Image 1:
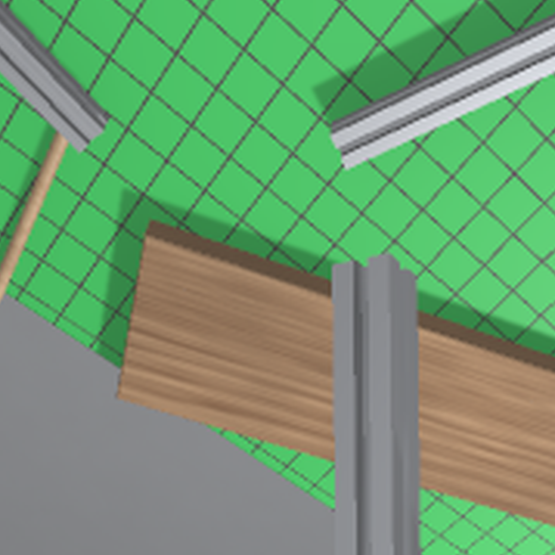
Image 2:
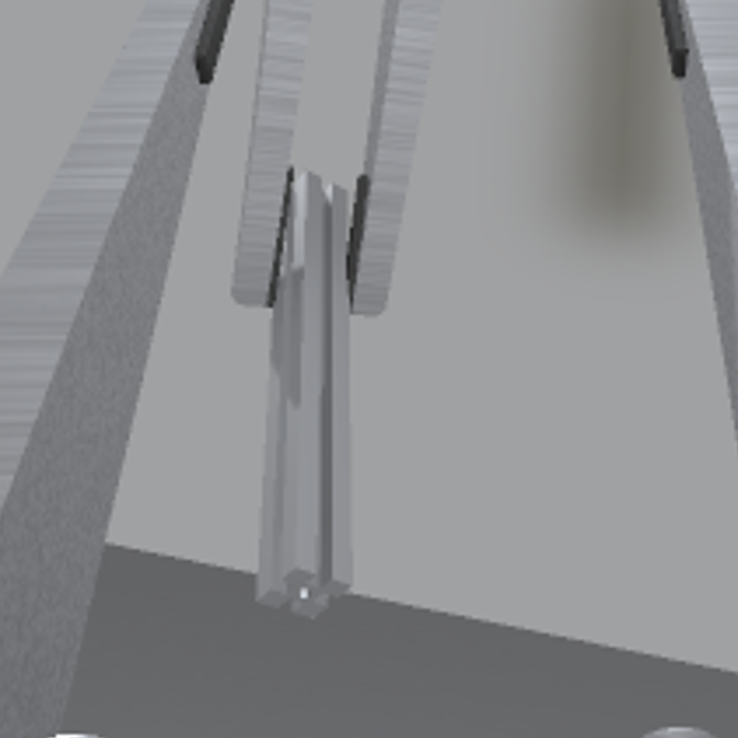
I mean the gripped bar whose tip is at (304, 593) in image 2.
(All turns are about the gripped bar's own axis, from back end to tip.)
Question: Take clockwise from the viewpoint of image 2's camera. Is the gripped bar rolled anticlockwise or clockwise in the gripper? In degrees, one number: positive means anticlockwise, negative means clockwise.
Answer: -25
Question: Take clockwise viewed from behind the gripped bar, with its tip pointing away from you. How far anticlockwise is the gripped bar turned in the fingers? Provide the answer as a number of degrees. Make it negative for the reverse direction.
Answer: 25
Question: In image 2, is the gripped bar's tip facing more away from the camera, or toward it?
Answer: toward
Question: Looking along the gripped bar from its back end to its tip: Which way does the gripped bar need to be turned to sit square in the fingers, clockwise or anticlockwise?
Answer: clockwise
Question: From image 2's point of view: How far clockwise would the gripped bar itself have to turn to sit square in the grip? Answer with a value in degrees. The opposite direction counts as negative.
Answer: -25
